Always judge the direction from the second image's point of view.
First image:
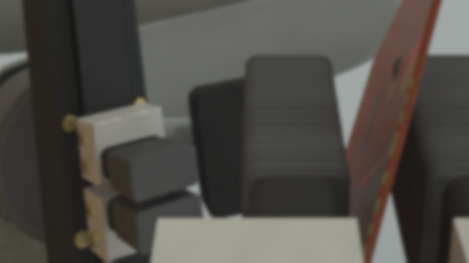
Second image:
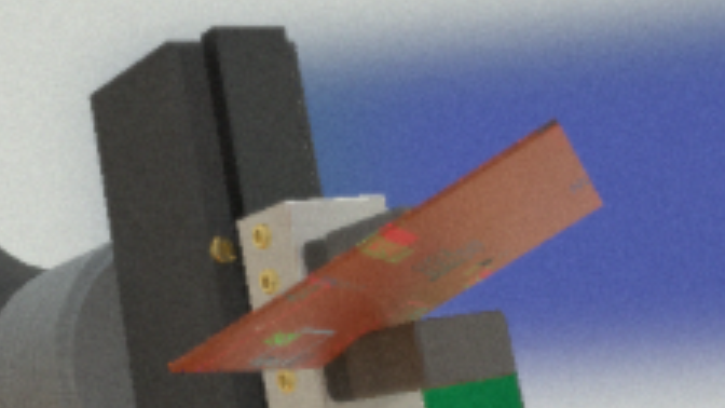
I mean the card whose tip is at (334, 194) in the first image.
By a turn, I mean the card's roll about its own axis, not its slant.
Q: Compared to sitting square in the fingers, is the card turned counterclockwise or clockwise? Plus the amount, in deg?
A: counterclockwise, 21.3 degrees

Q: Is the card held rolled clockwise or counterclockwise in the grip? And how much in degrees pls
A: counterclockwise, 21.3 degrees
